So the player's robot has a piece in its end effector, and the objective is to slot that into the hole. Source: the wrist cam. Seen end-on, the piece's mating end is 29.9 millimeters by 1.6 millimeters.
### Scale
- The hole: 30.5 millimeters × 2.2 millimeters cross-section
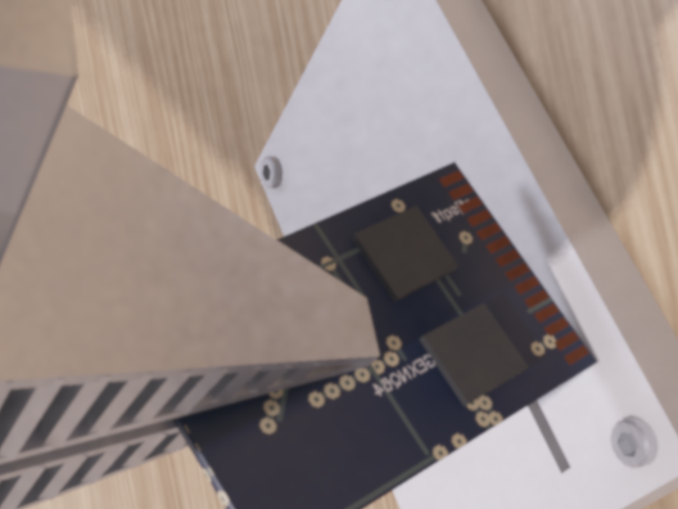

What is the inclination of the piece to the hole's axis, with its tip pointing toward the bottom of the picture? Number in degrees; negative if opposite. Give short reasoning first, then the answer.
Tip at (522,261)
30 mm back along its center line: (334,360)
If it were straight, that would be at (310,295)
The difference has a component of 68.3 px toward the bottom of the picture
At about 9.24 px/mm, that's 68.3 / 9.24 = 7.4 mm
Its back end leans asin(7.4 / 30) = 14° that way, so its tip points toward the top of the picture
So: -14
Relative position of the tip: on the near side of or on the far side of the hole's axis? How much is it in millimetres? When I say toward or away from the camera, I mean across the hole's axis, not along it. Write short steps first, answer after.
Tip at (522,261), hole at (513,364)
Gap along the axis ≈ 3.7 mm
Pushed straight in, it lands at (545,258)
Its miss has a component of 52.3 px to the near side
Scale that way ≈ 5.35 px/mm
Offset = 52.3 / 5.35 = 9.8 mm
So: 9.8 mm to the near side
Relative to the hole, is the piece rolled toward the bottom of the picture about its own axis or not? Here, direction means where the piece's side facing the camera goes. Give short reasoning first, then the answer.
Across its tip, its midline runs from (452,164) to (594,364)
Matched to the hole, that would run from (449,169) to (600,360)
So it's rolled about 4° toward the bottom of the picture
So: yes
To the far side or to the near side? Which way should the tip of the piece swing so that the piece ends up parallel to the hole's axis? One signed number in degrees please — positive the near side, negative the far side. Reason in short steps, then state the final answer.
If it were straight, the piece would be seen about 49° from end-on
It's seen about 48° from end-on
Its back end leans 49 - 48 = 1° to the near side, so its tip points to the far side
So: 1
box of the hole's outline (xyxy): [460, 263, 571, 474]
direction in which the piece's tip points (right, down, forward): [0.80, -0.38, 0.47]
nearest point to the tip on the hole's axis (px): (491,369)
